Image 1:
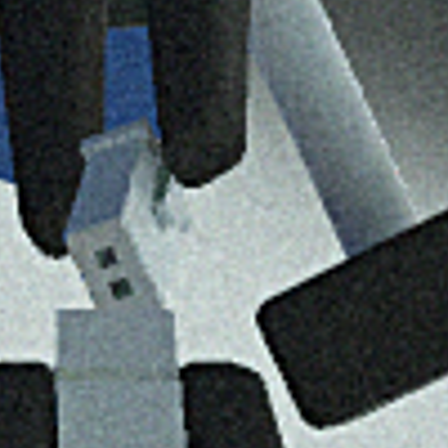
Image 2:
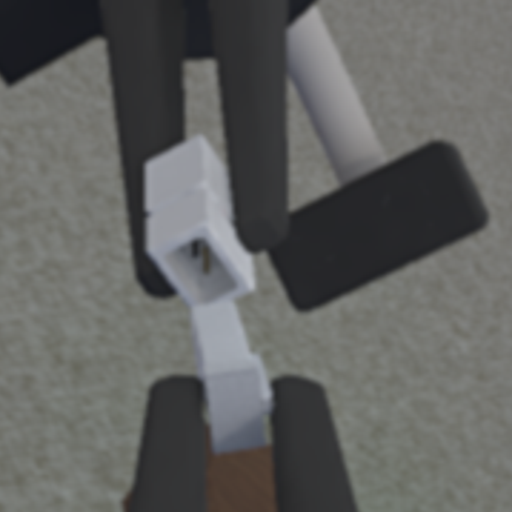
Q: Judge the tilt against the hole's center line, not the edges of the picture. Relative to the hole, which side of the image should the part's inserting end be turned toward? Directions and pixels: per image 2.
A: Right

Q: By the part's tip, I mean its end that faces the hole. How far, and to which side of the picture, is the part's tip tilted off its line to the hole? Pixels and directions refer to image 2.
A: 6° to the left

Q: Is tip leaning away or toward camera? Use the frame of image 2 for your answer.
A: away

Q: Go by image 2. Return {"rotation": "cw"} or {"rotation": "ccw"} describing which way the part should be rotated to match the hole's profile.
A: {"rotation": "ccw"}

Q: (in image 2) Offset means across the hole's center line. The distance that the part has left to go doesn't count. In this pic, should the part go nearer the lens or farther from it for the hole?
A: Nearer

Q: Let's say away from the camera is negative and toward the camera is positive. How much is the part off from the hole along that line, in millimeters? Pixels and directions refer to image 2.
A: -1.3 mm

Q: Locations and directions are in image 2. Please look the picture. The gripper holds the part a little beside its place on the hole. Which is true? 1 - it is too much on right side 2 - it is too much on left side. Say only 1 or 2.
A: 1

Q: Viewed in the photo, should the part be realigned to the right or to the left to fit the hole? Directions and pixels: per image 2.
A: Left

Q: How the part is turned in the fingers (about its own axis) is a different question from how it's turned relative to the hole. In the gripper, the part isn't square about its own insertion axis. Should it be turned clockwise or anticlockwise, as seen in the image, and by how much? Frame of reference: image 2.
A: clockwise, 7°
